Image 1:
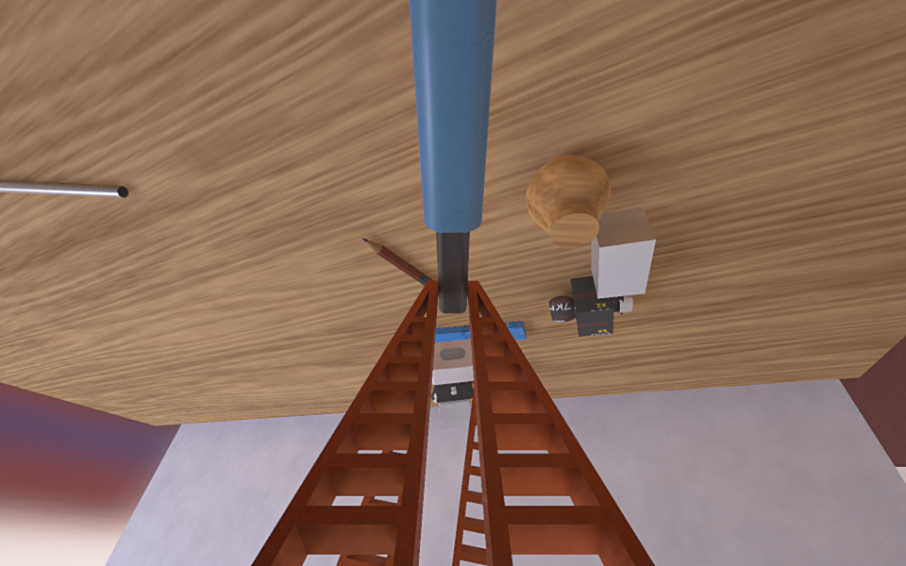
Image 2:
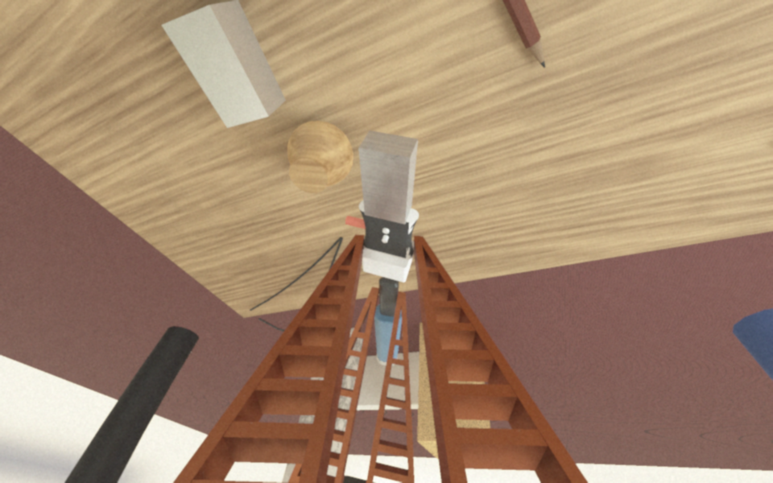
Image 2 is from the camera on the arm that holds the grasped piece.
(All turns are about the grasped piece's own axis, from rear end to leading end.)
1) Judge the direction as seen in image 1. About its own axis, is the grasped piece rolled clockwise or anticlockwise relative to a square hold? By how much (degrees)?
anticlockwise, 16 degrees
